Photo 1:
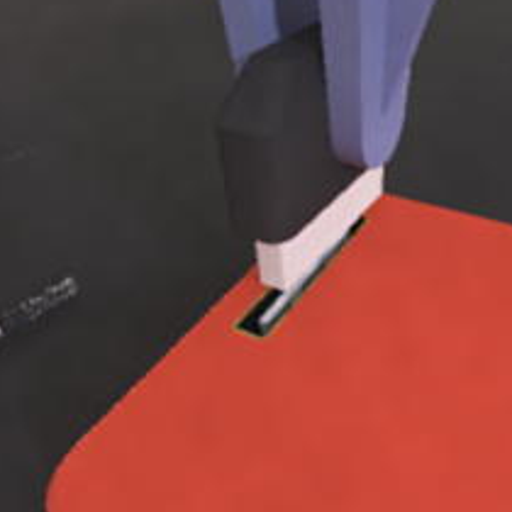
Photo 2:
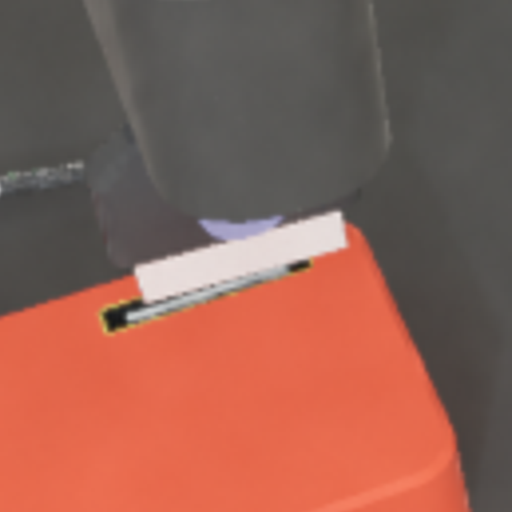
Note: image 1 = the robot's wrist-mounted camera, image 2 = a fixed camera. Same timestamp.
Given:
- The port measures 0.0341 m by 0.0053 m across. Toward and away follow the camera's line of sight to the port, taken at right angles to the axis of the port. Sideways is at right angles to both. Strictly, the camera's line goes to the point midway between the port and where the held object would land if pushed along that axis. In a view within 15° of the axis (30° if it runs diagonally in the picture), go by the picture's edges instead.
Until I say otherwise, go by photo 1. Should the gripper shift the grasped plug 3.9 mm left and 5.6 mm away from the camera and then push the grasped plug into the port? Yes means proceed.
No. That move goes the wrong way. Tilt the grasped plug's upper end 2° left and 3° towards the camera, pivoting on its leading end. Move the grasped plug 3.9 mm left and 5.6 mm towards the camera. Then slide it straight in.
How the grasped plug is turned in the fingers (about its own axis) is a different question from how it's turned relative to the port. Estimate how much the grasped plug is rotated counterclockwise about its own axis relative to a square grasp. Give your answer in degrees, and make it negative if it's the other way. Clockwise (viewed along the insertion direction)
0
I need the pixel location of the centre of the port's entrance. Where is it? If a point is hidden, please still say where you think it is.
(307, 267)
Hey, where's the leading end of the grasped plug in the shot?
(327, 234)
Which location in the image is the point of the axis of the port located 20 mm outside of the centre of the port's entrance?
(295, 160)
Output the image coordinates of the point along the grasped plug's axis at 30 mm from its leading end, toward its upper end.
(320, 51)
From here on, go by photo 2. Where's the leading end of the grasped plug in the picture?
(244, 265)
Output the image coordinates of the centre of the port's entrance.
(206, 288)
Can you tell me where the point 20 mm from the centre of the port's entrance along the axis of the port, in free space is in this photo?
(177, 200)
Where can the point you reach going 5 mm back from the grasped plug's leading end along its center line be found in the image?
(239, 243)
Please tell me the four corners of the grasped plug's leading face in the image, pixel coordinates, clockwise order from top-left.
(138, 284), (339, 228), (347, 247), (145, 304)
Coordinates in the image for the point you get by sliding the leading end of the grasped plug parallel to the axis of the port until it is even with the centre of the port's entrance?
(247, 276)
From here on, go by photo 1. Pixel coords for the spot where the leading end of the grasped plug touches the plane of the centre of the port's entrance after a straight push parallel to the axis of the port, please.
(328, 245)
